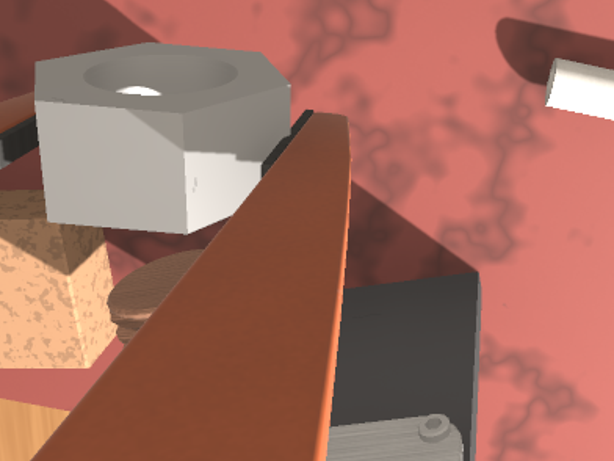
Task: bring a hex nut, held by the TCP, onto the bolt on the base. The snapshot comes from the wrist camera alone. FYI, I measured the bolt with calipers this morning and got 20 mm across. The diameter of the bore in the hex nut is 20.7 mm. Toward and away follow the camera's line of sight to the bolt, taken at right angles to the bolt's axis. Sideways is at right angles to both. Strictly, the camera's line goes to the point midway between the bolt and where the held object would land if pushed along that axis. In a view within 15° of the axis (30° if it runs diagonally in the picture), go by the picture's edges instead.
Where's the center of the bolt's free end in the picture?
(171,277)
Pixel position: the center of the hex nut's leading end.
(168,180)
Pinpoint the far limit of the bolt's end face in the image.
(165,256)
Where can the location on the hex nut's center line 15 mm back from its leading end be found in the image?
(163,86)
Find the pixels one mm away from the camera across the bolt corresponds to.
2.5
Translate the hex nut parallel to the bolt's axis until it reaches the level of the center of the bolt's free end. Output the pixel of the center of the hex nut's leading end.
(196,273)
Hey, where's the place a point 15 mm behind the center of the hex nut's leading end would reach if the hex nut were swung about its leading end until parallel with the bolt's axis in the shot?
(140,86)
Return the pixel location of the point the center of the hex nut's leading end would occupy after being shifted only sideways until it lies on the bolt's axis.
(141,184)
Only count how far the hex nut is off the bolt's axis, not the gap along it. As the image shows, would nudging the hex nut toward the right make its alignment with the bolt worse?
Yes
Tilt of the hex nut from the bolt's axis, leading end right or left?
Left
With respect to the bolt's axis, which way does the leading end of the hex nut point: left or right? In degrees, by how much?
Left, 12°
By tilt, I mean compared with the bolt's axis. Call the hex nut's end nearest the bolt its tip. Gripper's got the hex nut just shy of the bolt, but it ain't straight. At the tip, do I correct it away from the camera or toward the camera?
Toward
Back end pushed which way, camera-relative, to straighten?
Away from the camera.
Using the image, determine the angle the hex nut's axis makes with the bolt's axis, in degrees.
13°
